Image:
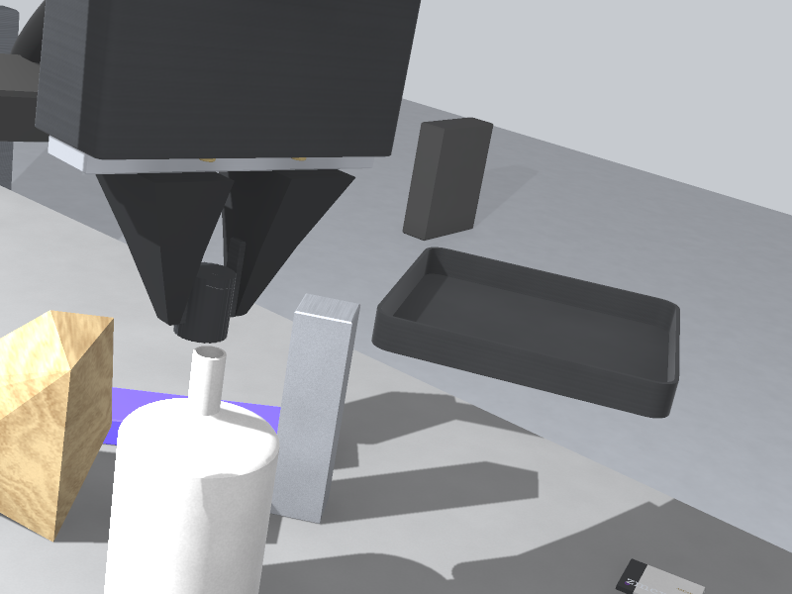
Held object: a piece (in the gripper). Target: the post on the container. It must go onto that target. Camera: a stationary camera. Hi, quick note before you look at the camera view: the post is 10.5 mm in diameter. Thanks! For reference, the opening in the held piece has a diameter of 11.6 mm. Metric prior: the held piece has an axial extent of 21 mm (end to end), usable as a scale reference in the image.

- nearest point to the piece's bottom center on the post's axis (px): (211, 339)
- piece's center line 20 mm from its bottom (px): (208, 273)

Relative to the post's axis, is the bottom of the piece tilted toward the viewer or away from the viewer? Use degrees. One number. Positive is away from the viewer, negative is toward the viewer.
-2
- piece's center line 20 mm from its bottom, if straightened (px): (206, 273)
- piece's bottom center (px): (200, 332)
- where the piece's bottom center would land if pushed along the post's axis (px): (198, 345)

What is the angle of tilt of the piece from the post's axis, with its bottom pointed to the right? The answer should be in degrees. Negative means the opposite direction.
-2
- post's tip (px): (209, 352)
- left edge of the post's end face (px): (193, 350)

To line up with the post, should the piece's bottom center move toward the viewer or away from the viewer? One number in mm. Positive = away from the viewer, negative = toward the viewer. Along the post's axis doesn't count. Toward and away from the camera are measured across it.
-4
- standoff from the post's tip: 4 mm
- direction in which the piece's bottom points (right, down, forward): [-0.19, 0.93, 0.31]
